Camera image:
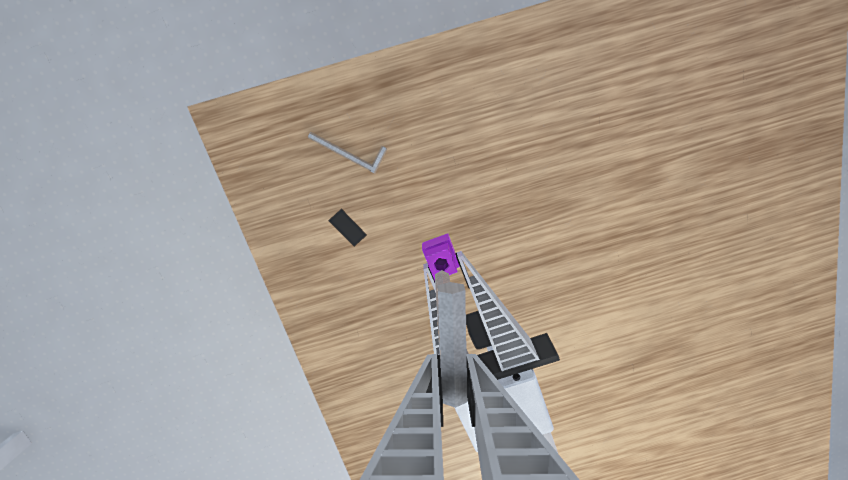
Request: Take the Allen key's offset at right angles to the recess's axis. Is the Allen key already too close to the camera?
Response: Yes
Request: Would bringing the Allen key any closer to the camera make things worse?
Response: Yes
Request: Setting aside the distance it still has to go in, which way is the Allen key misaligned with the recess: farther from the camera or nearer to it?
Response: Nearer
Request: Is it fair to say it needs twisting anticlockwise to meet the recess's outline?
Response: Yes
